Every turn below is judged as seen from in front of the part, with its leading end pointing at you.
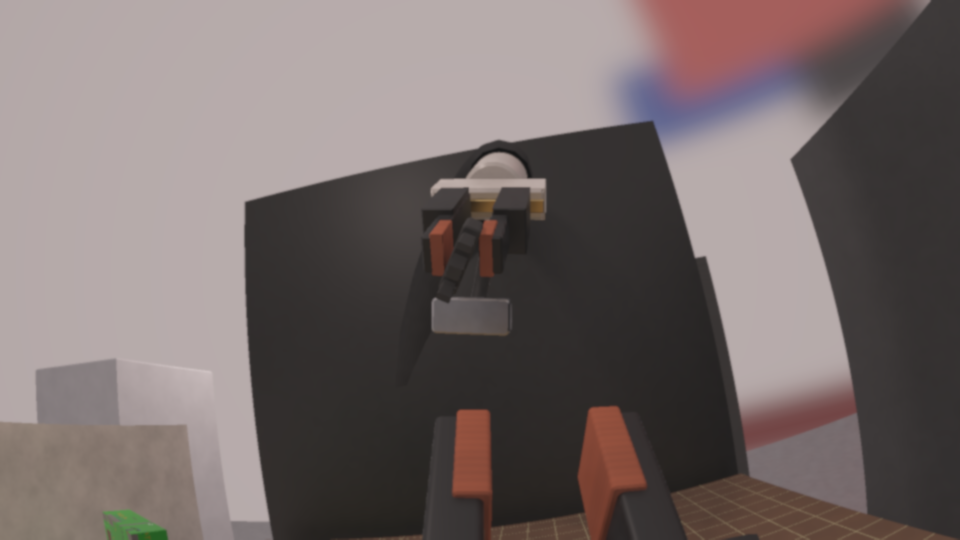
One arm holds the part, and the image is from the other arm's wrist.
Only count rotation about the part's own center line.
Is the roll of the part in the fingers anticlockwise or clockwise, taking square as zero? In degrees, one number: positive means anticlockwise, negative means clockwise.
-24

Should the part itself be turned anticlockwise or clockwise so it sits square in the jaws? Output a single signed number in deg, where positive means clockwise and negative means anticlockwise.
-24
